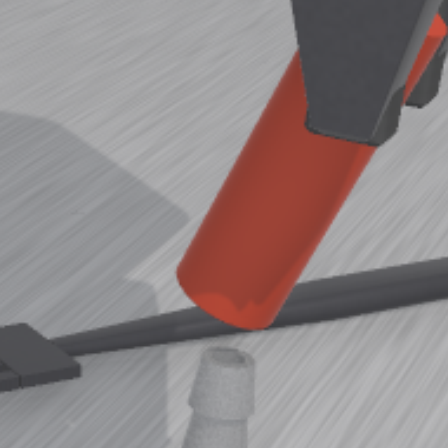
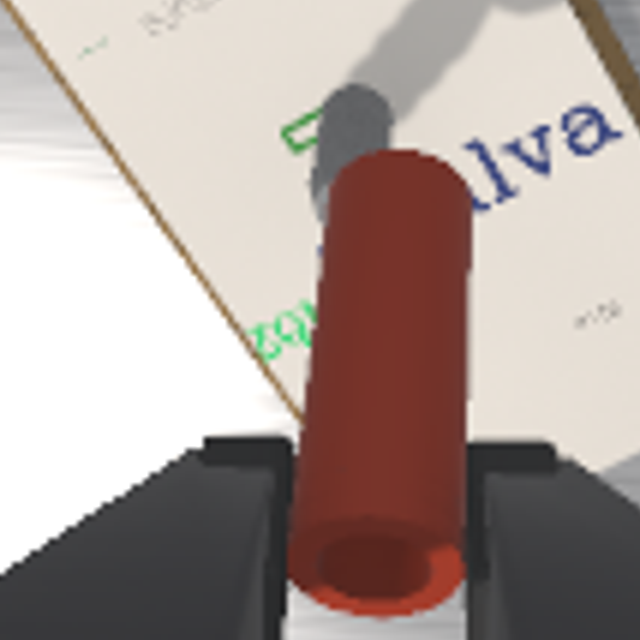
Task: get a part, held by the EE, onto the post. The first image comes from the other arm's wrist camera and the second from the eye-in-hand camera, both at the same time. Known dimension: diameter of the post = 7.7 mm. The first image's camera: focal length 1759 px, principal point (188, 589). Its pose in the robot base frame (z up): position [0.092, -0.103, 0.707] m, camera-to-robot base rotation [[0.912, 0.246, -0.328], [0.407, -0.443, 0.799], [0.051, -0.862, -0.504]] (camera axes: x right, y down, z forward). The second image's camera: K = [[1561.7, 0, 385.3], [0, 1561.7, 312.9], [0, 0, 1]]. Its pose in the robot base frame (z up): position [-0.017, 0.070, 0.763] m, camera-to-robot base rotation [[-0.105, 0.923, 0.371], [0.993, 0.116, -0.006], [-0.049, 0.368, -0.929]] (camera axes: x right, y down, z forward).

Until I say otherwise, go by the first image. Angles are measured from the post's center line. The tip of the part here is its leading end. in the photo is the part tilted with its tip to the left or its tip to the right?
left
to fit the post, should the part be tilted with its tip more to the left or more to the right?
right
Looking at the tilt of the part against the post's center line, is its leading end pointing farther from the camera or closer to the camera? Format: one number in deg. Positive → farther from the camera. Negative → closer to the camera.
8
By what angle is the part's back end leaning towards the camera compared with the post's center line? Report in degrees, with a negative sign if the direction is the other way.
8
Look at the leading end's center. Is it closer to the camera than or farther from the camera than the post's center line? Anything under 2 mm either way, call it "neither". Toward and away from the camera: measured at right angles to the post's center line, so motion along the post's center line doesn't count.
farther
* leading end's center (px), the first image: (224, 296)
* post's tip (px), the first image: (228, 357)
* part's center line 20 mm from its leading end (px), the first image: (311, 145)
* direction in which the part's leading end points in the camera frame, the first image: [-0.44, 0.69, 0.57]
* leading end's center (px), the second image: (400, 201)
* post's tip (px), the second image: (349, 207)
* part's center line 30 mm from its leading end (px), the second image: (380, 485)
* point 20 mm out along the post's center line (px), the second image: (341, 304)
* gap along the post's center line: 5.2 mm
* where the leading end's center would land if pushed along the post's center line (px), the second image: (400, 179)
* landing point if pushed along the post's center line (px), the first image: (217, 339)
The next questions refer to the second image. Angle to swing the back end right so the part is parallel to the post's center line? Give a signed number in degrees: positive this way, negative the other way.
2
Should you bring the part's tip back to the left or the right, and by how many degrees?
The left, 2°
